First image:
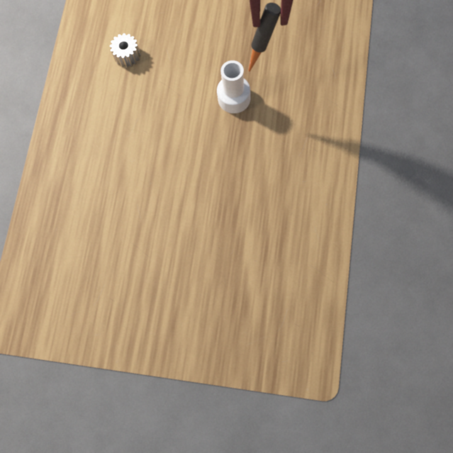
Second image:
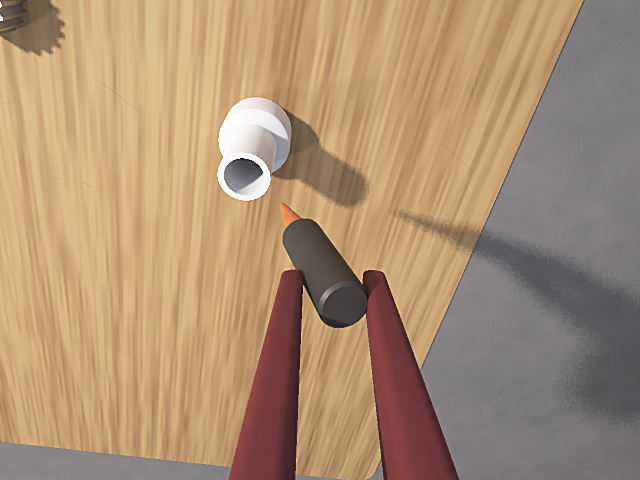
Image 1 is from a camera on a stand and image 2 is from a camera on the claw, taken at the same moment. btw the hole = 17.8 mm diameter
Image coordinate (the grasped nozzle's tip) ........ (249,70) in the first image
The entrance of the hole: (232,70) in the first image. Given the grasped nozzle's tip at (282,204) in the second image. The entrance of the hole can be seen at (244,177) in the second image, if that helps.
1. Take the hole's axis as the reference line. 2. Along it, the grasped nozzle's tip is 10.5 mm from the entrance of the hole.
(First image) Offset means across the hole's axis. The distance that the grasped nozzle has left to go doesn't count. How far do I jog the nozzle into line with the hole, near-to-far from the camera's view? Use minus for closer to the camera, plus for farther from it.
+7.7 mm

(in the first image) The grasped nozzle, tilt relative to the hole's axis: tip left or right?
Left

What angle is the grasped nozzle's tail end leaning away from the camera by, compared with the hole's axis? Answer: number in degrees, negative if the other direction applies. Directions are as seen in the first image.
8

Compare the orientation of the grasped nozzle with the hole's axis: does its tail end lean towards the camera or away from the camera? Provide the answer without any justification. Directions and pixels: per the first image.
Away

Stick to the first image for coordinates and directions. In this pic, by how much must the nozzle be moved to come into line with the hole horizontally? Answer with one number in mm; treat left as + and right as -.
+17.3 mm

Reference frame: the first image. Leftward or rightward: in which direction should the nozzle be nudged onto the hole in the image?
Leftward
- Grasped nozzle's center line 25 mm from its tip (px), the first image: (255,54)
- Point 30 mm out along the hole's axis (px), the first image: (230,54)
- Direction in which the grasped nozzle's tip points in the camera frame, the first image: [-0.22, 0.41, 0.89]
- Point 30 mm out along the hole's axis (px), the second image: (233,210)
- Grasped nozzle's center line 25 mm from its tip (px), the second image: (295,226)
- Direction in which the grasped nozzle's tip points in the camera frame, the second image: [-0.28, -0.39, 0.88]
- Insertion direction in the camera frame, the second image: [-0.01, -0.53, 0.85]
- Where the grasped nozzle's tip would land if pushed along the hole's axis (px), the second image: (283,193)
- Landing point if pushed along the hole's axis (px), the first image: (249,76)
